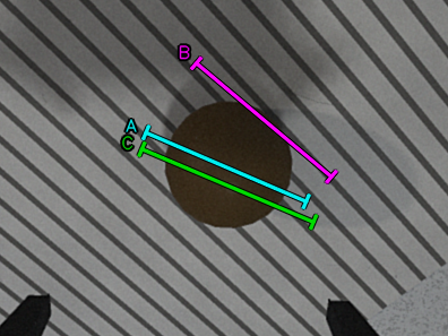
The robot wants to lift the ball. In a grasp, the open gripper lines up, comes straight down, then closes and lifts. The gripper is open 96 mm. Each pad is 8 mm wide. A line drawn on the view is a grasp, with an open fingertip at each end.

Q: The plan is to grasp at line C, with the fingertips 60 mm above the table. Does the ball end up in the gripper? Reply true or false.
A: false
